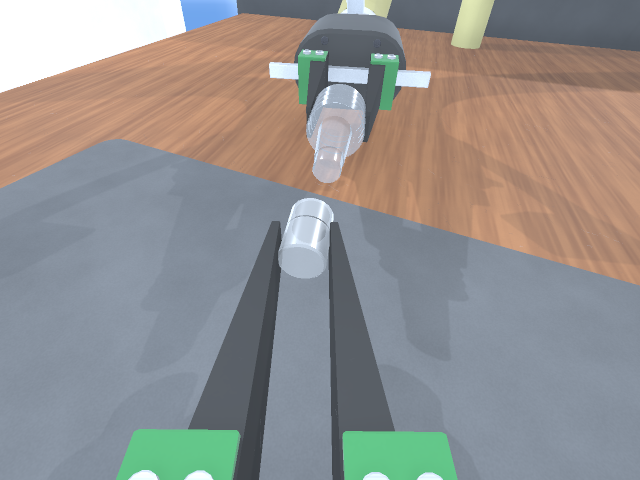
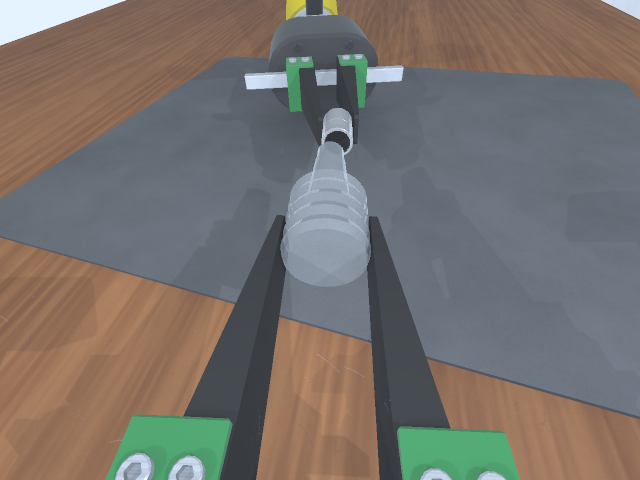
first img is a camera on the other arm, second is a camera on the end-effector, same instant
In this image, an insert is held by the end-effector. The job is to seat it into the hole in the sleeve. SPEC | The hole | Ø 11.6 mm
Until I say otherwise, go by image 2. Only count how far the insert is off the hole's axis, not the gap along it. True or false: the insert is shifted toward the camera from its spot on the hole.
True

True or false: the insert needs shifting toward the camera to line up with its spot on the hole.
False

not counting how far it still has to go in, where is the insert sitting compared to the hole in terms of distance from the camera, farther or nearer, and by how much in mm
nearer, 6.0 mm

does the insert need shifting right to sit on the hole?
yes

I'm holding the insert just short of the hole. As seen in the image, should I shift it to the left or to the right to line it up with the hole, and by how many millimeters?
To the right, 2.8 mm

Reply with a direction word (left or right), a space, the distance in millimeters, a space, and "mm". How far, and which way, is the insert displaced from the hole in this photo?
left 2.8 mm
